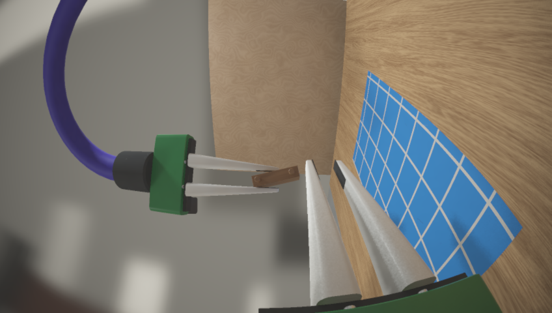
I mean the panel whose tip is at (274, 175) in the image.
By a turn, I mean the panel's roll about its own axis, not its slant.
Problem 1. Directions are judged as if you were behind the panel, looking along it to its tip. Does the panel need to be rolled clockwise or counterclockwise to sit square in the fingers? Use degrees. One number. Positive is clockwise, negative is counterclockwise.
-15
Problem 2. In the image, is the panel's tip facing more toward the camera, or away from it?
Toward
